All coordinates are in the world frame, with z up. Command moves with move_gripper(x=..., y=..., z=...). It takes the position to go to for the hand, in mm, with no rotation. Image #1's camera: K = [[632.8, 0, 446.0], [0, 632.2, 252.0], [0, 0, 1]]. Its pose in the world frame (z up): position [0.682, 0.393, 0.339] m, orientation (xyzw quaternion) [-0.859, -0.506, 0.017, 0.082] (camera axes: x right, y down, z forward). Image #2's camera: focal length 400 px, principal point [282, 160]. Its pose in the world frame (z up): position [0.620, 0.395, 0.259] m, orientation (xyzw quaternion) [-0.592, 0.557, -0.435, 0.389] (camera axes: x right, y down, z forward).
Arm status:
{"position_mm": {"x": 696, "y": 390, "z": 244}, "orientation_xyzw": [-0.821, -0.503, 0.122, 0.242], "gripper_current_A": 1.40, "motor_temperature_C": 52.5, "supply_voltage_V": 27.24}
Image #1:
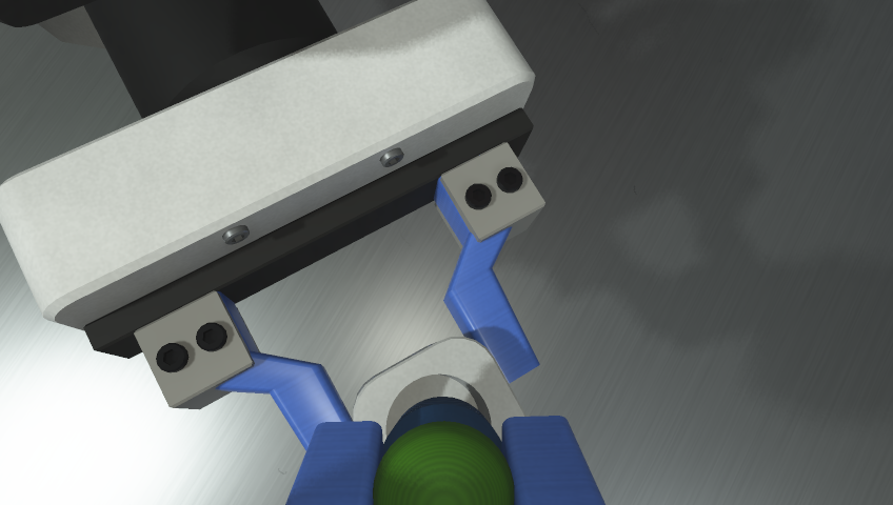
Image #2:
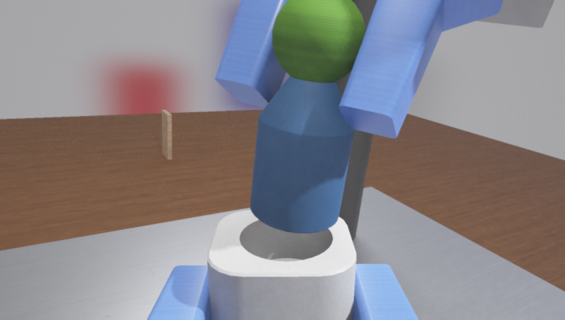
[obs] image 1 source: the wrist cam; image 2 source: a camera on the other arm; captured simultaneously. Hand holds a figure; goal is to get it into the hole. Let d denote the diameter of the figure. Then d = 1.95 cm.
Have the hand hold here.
move_gripper(x=696, y=390, z=244)
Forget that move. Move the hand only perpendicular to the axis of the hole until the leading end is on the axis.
move_gripper(x=693, y=392, z=244)
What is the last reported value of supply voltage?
27.24 V
